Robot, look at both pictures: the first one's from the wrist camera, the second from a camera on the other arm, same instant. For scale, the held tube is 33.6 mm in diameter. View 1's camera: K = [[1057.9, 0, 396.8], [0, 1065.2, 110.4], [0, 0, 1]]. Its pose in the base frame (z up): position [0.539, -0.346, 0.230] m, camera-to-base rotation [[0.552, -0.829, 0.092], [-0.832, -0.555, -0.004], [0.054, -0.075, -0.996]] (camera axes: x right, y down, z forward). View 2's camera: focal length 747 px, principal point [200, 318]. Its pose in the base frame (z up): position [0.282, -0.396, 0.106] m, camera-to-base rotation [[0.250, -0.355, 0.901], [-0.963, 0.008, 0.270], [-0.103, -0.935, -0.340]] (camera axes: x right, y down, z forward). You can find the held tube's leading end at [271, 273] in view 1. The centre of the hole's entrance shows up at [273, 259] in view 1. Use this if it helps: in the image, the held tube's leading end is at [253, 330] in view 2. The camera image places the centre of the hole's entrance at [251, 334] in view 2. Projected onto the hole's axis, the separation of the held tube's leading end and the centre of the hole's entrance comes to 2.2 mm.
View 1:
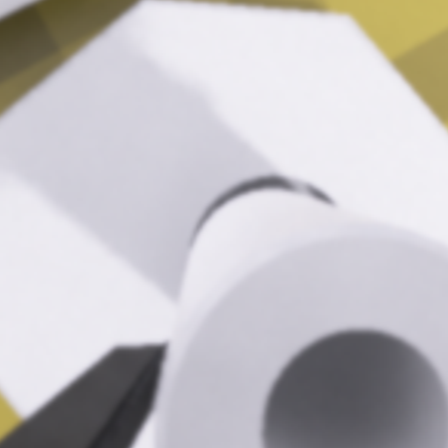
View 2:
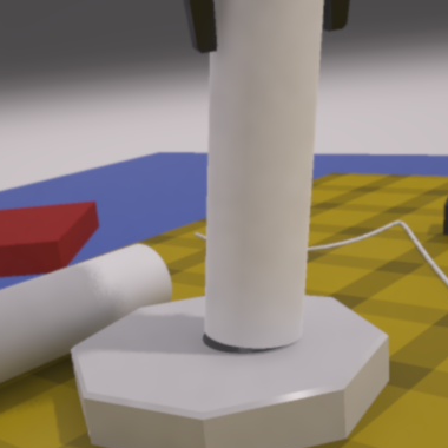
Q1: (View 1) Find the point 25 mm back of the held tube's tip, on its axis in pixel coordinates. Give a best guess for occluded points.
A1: [279, 287]

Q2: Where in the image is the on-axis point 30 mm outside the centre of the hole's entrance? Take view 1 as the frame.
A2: [262, 270]

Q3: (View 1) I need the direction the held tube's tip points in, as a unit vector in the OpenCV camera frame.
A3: [-0.17, 0.05, 0.98]

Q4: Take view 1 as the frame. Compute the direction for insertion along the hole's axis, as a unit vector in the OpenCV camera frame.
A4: [-0.05, 0.07, 1.00]

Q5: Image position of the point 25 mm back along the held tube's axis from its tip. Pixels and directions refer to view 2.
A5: [256, 260]

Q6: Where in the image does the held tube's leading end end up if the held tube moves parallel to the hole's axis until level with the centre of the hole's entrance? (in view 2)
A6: [253, 336]

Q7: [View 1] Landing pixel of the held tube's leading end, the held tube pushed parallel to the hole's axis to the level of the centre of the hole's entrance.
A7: [272, 272]

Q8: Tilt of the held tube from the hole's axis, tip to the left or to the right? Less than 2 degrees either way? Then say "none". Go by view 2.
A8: left

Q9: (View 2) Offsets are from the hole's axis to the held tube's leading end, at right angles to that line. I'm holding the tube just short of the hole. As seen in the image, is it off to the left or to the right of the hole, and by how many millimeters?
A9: To the right, 0.8 mm

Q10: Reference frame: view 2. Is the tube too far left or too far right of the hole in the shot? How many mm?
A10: Right, 0.8 mm

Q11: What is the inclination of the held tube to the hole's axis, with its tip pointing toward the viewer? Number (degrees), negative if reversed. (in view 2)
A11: 1.3

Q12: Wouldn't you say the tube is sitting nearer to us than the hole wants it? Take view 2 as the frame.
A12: Yes

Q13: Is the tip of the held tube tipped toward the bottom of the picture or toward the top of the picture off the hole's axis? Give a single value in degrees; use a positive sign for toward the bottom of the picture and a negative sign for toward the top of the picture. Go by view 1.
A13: -1.3

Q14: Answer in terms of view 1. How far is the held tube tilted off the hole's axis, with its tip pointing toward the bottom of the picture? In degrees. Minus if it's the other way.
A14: -1.3
